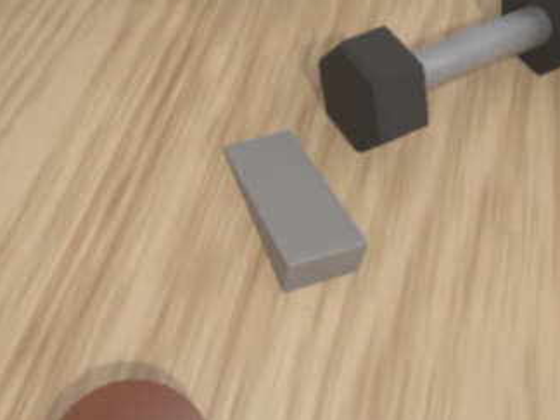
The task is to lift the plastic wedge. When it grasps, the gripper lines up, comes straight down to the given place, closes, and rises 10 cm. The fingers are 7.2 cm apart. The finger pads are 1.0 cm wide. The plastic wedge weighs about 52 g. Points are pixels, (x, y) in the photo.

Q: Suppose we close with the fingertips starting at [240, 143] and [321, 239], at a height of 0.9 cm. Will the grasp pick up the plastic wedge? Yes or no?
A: No
